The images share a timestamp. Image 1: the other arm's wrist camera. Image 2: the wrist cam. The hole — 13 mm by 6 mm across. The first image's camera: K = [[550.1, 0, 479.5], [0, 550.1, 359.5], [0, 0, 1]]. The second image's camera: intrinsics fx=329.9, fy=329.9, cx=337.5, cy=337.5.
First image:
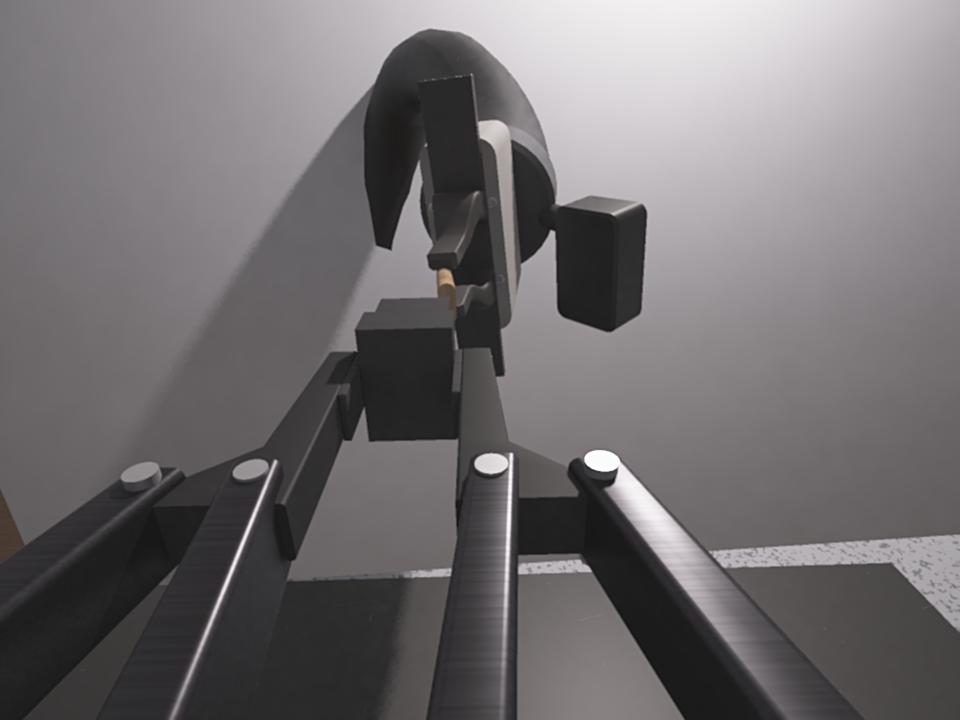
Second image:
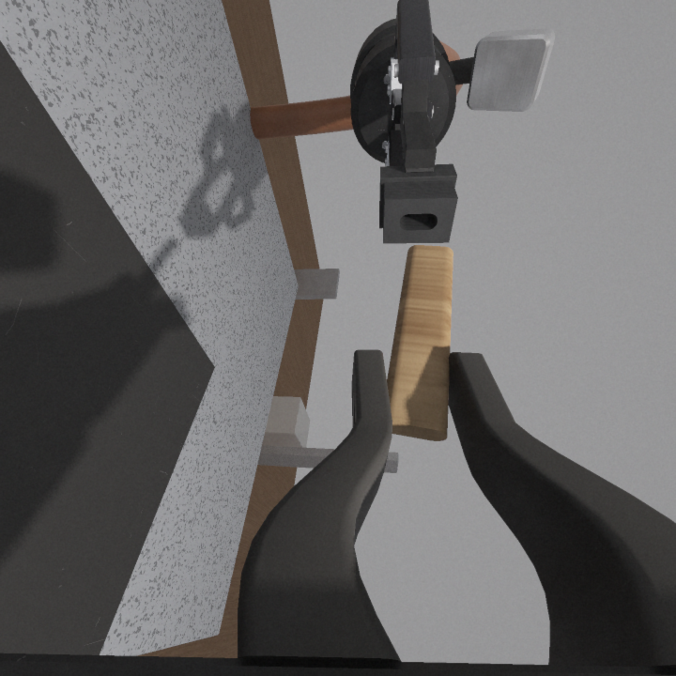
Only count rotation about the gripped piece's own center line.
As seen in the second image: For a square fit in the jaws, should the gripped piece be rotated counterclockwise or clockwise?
clockwise
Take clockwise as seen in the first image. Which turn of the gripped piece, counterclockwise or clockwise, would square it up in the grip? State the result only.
counterclockwise
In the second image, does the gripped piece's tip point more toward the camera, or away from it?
away
